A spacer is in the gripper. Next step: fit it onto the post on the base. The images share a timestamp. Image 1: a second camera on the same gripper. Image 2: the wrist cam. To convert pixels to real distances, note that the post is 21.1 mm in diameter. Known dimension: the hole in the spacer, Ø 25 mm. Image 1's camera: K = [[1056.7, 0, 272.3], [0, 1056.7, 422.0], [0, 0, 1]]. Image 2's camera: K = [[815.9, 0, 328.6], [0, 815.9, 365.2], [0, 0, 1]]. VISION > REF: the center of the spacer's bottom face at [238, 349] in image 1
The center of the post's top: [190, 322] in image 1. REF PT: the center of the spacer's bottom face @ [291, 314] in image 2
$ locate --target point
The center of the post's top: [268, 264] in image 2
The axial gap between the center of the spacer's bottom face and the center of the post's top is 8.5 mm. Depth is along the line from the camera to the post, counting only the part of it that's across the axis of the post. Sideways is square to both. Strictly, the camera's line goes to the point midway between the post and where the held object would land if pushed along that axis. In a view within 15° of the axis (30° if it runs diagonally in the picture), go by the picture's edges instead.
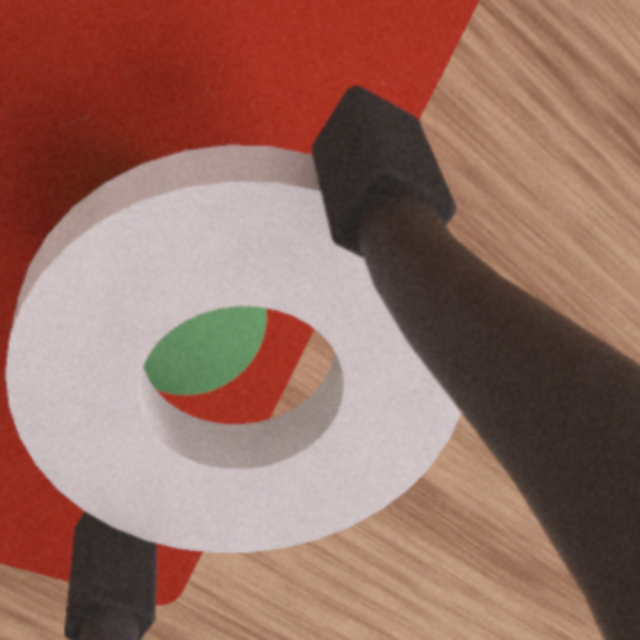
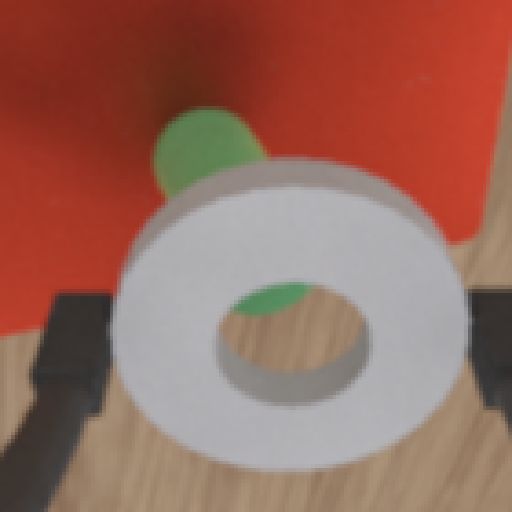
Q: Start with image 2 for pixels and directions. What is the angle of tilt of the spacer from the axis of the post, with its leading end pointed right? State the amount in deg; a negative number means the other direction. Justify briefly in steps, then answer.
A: Leading end at [291, 314]
10 mm back along its center line: [293, 352]
If it were straight, that would be at [312, 351]
The difference has a component of 16.7 px left
At about 6.35 px/mm, that's 16.7 / 6.35 = 2.6 mm
Its tail end leans asin(2.6 / 10) = 15° that way, so its leading end points right
So: 15

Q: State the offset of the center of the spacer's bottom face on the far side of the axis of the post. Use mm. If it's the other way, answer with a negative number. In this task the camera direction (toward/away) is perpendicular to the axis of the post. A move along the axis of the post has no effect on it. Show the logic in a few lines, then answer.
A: Image 2: leading end at [291, 314], post at [268, 264]
Image 1: leading end at [238, 349], post at [190, 322]
Let g be the gap along the axis, d the offset away from image 2's camera, and s the offset to the right in image 2
s ≈ -0.9 mm
In image 2 it looks 9.0 mm out along the axis: 0.62 g + 0.79 d = 9.0
In image 1 it looks 3.8 mm across the axis (right is positive): 0.88 d + 0.47 s = 3.8
Solving: g = 8.4 mm, d = 4.8 mm
So: 4.8

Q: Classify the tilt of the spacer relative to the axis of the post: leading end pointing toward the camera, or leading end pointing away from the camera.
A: Away
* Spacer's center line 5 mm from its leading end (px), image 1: [240, 372]
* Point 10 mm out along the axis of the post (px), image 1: [204, 348]
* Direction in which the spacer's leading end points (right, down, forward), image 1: [-0.07, -0.63, 0.77]
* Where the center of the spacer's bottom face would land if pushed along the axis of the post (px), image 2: [274, 286]
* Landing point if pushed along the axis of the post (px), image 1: [224, 327]

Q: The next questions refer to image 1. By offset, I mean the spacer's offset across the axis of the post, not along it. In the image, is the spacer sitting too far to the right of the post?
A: Yes

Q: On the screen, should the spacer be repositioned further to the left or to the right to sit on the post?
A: It should be repositioned further to the left.

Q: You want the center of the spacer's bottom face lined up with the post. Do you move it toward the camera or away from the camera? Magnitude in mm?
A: Toward, 3.1 mm

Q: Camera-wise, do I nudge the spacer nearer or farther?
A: nearer
